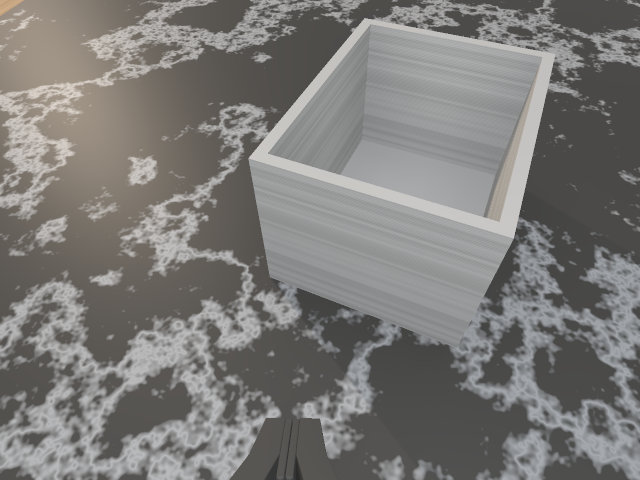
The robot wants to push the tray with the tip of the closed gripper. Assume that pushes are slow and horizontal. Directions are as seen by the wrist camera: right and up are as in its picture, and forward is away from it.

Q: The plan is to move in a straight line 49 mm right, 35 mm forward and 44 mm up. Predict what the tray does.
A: It slides, and turns counterclockwise by about 20° (seen from above).

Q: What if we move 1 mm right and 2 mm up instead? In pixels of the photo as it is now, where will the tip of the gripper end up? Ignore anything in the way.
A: [297, 436]
